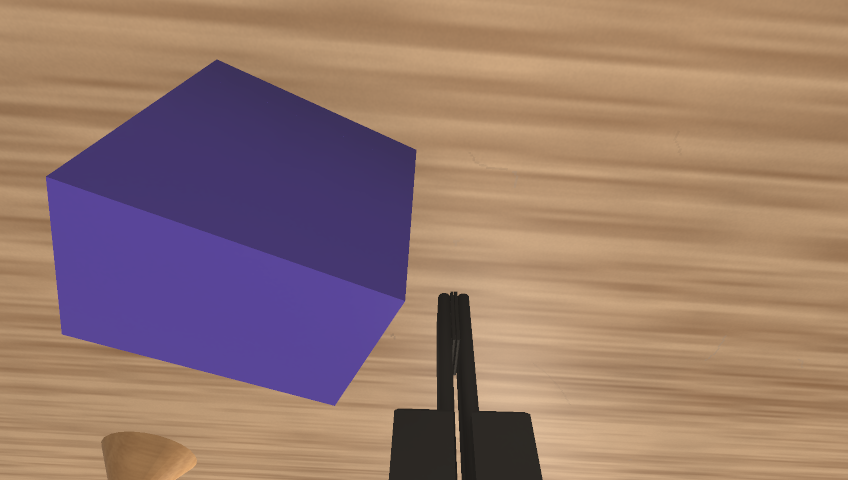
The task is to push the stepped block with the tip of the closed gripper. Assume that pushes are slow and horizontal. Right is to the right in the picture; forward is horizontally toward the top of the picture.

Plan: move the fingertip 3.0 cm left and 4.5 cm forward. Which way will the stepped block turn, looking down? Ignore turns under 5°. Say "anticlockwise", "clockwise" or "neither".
anticlockwise

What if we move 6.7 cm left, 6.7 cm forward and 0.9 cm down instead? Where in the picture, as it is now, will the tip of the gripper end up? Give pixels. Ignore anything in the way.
[202, 104]

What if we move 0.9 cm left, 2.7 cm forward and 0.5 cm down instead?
[427, 239]
